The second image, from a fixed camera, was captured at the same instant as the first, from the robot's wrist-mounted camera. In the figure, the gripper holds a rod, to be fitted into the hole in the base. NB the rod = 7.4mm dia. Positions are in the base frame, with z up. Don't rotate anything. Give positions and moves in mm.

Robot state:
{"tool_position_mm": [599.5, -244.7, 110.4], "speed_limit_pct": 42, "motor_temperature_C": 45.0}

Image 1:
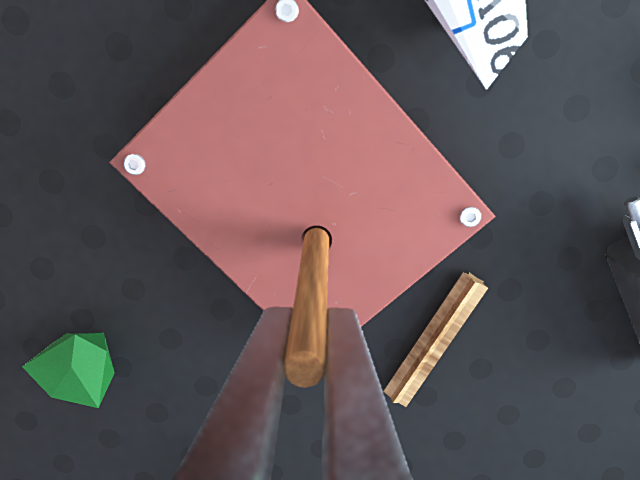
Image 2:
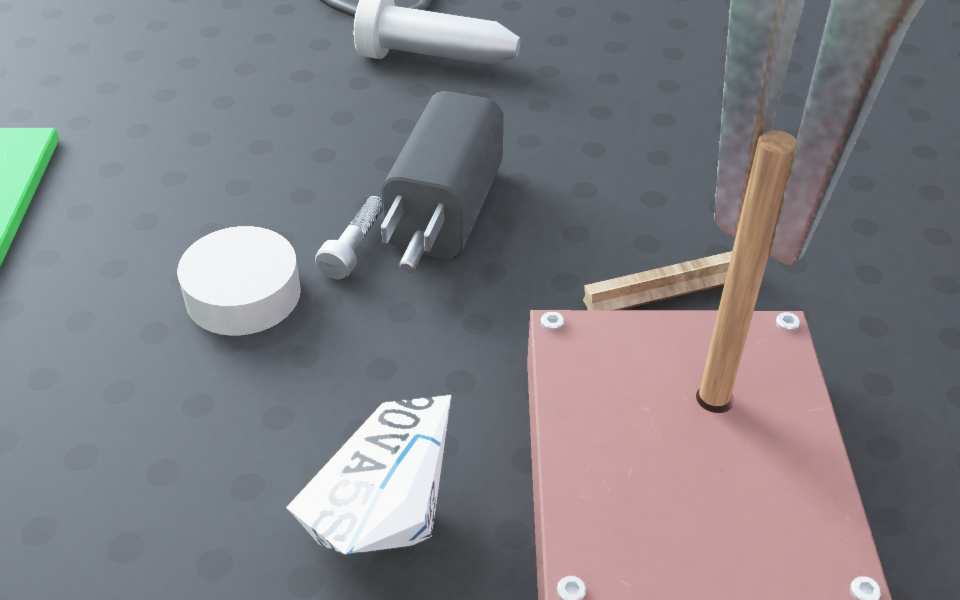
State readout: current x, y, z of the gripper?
[599.5, -244.7, 110.4]
